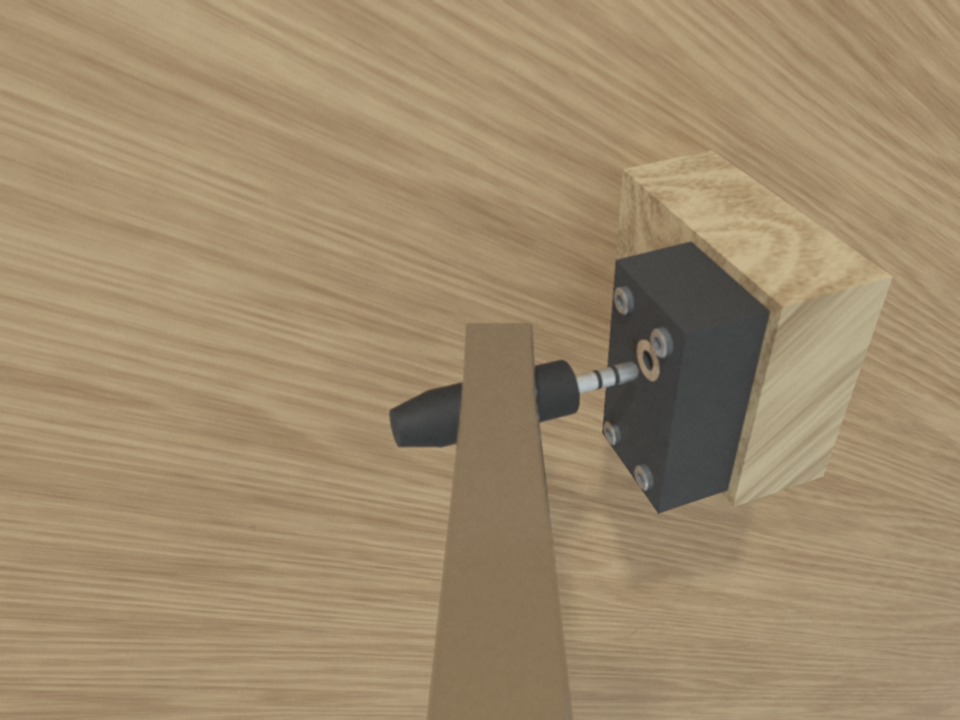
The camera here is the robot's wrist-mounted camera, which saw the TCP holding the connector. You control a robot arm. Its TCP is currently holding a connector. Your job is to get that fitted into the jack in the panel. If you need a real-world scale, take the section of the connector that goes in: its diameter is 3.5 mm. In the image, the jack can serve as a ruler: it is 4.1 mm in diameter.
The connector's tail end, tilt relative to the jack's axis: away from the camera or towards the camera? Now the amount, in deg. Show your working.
If it were straight, the connector would be seen about 66° from end-on
It's seen about 61° from end-on
Its tail end leans 66 - 61 = 5° towards the camera, so its tip points away from the camera
Answer: Towards, 5°
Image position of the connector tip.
[635, 370]
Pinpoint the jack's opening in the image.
[647, 360]
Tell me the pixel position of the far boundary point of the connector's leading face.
[631, 371]
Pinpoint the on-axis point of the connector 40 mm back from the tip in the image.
[428, 420]
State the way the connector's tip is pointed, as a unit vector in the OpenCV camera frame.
[0.93, -0.21, 0.31]
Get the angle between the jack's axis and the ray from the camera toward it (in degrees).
65°
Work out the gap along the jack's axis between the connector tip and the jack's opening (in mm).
2.6 mm
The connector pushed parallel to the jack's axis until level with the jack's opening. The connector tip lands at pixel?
[647, 366]
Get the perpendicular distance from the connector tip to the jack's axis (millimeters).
1.4 mm
